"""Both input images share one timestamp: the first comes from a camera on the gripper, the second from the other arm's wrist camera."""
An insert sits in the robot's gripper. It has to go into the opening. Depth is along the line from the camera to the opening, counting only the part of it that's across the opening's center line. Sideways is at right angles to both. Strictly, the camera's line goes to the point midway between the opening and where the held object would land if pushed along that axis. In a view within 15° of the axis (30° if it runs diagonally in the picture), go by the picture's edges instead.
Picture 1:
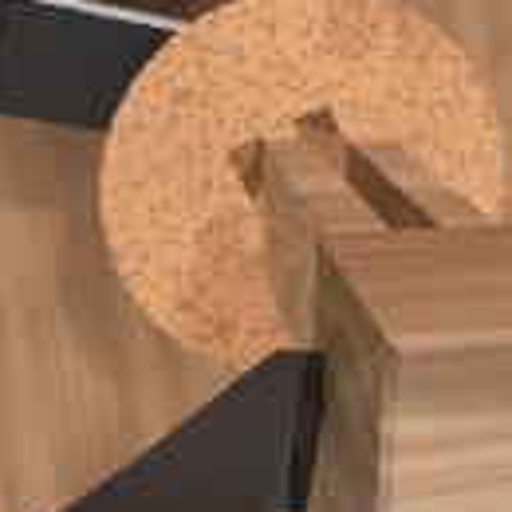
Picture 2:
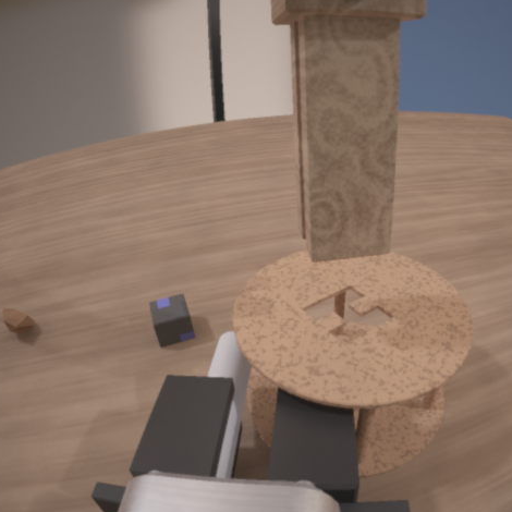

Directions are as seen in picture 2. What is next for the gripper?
Swing the insert's back end 2° right and 3° towards the camera, pivoting on its leading end. Roll it 27° counterclockwise, as seen from its back end. Move the insert 3.5 mm right and 0.6 mm away from the camera. Then slide it straight in.
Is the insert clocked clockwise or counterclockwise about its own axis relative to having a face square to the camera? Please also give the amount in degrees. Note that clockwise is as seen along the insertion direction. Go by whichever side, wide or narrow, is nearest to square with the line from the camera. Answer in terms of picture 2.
15° counterclockwise
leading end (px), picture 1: [324, 200]
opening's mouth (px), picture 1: [300, 175]
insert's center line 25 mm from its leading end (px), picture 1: [359, 245]
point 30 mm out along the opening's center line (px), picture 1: [322, 222]
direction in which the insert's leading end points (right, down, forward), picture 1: [-0.29, -0.20, 0.94]
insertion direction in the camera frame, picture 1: [-0.24, -0.22, 0.95]
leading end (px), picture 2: [341, 242]
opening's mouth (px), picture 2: [347, 312]
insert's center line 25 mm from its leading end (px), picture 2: [341, 162]
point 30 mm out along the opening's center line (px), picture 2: [353, 236]
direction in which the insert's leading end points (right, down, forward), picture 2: [0.02, 0.82, 0.57]
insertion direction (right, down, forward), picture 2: [-0.02, 0.79, 0.61]
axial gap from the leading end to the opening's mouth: 28.2 mm
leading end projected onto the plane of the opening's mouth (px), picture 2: [337, 313]
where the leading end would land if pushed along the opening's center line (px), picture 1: [303, 159]
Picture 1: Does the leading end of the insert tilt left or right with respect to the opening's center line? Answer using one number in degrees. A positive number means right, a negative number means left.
-4
